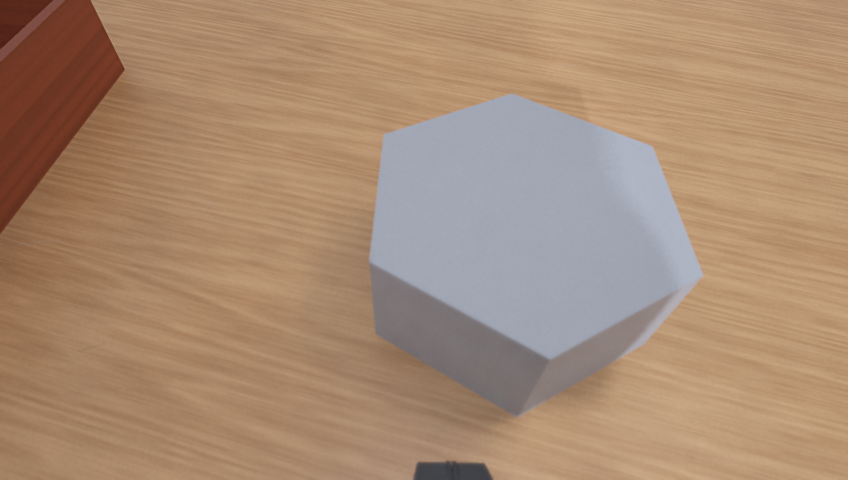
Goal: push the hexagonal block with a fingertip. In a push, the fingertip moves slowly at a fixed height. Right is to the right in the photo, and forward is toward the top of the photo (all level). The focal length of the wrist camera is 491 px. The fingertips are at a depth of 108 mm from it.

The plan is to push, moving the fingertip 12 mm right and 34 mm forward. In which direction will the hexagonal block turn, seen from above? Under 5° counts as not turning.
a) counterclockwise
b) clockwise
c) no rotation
c
